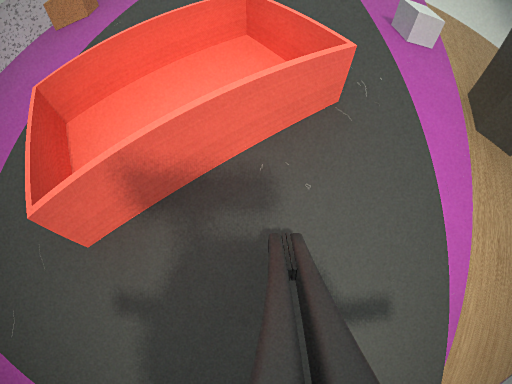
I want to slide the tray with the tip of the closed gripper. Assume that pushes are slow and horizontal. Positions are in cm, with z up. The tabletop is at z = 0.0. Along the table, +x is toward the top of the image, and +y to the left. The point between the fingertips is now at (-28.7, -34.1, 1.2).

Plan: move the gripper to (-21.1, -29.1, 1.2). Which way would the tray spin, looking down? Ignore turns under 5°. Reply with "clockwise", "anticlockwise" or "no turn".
no turn
